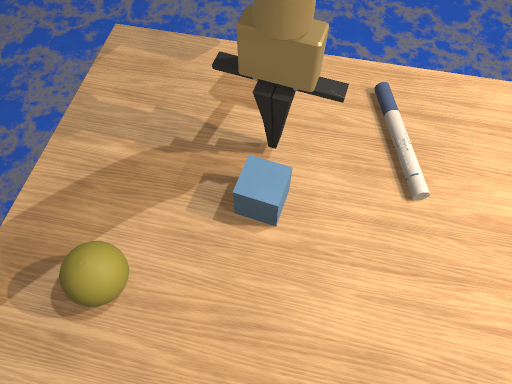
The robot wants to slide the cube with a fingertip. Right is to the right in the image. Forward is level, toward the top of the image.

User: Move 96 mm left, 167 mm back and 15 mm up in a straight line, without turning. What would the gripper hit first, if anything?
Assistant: The cube
